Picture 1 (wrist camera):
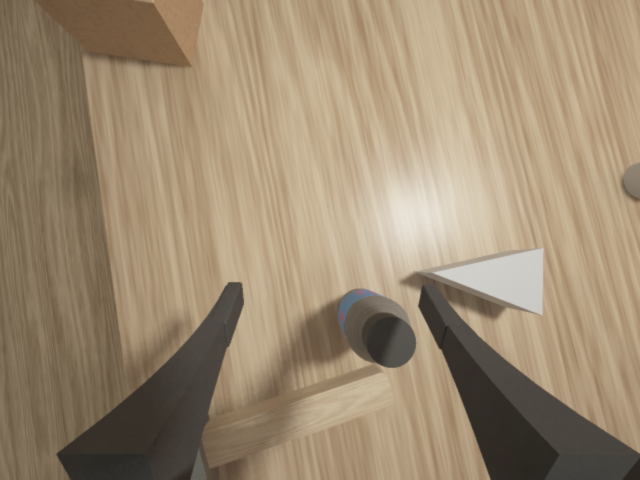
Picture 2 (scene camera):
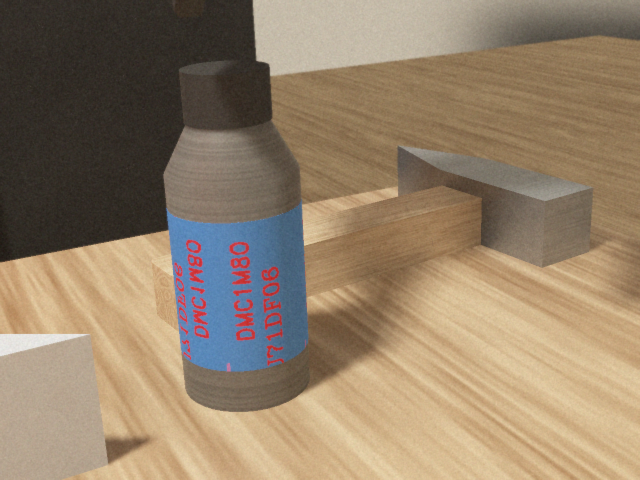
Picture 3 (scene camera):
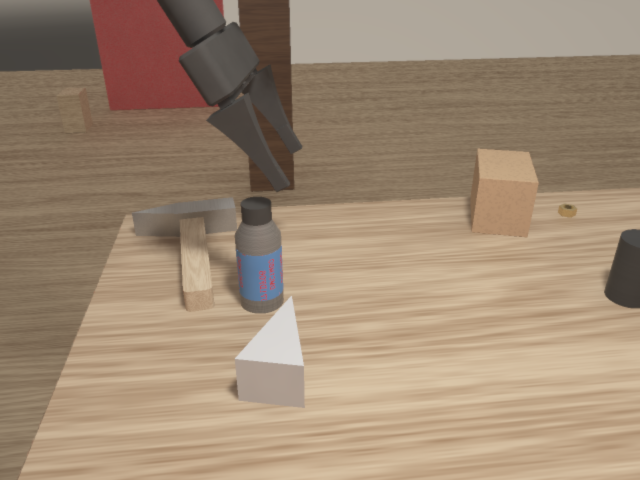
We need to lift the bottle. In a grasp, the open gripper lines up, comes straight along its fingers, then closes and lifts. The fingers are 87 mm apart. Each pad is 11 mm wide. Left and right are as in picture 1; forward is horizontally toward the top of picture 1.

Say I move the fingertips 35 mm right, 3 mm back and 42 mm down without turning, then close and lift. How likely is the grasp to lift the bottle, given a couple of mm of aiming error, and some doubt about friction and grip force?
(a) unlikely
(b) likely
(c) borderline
c

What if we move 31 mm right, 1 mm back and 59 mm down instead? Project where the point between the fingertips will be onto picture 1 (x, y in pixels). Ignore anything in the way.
(371, 288)

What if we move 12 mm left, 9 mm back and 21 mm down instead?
(307, 307)

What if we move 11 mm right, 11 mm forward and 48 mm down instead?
(344, 270)

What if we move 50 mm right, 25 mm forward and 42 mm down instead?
(405, 249)

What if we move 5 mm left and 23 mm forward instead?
(321, 248)

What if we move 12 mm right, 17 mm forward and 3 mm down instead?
(354, 259)

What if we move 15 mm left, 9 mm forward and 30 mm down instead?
(303, 274)
